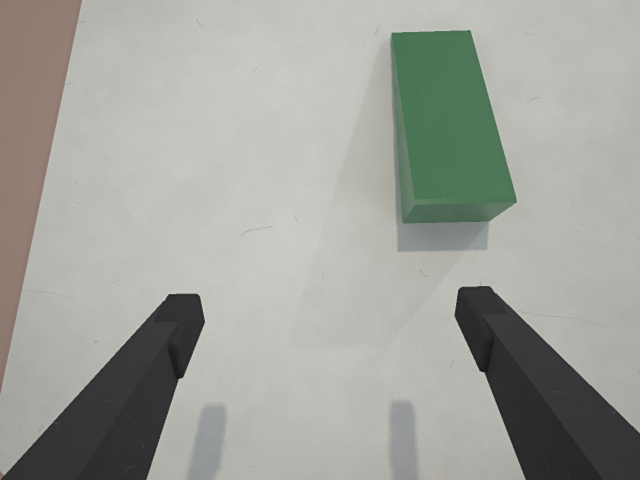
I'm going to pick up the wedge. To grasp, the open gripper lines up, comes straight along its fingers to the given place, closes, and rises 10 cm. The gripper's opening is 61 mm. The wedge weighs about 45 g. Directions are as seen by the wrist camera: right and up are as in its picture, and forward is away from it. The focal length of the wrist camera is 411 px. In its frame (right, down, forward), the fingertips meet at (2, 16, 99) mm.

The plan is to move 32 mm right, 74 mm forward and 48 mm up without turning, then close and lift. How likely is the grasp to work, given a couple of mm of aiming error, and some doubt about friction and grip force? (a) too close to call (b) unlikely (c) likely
b
